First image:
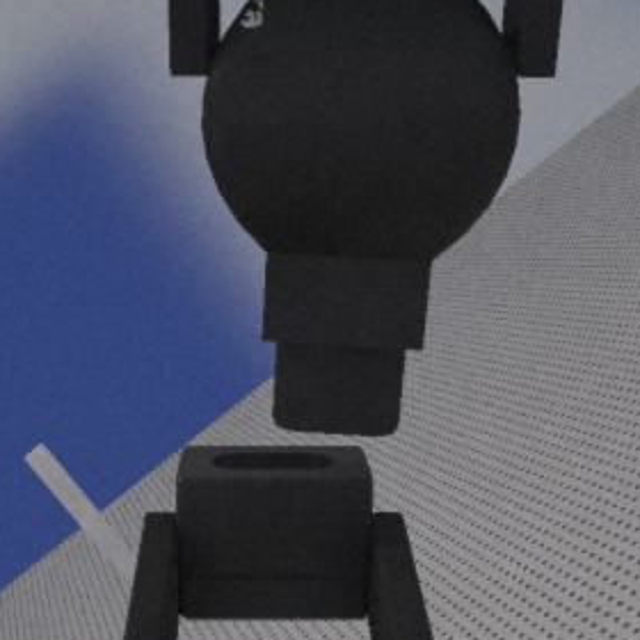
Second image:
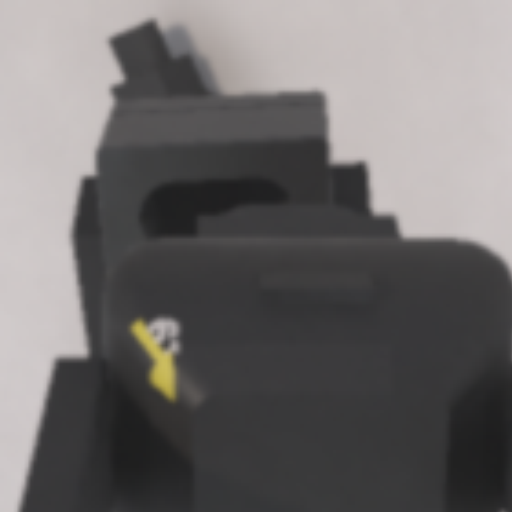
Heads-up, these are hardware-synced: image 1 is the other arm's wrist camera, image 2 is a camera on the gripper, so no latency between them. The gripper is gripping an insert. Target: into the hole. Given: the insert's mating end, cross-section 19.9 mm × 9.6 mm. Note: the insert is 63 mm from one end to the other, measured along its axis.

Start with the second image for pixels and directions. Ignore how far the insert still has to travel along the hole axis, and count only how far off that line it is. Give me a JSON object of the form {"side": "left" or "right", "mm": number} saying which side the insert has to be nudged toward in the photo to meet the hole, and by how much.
{"side": "left", "mm": 9.7}
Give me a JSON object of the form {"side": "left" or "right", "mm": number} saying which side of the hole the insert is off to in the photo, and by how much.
{"side": "right", "mm": 9.7}
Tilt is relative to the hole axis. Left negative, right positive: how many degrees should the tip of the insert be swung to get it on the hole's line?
3°
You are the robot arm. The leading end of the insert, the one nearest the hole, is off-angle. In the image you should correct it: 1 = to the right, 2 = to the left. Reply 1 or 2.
1
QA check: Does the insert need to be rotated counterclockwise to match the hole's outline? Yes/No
Yes
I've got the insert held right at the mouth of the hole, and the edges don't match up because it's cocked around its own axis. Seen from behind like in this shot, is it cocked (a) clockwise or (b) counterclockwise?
a
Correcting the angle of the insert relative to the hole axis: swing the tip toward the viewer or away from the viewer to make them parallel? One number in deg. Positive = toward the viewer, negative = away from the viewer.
-1
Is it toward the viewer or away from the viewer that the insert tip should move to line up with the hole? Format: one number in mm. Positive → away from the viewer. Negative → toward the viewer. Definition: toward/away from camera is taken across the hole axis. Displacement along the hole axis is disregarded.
-0.3
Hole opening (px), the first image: [273, 461]
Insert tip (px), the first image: [334, 426]
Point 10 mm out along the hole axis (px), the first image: [274, 399]
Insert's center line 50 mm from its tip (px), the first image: [360, 84]
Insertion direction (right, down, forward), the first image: [0.00, 0.95, 0.33]
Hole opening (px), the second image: [217, 216]
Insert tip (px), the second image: [290, 238]
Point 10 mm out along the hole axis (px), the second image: [213, 241]
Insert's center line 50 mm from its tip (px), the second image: [312, 414]
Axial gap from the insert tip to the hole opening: 6.0 mm
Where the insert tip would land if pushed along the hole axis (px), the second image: [290, 223]
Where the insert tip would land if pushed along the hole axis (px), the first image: [334, 463]
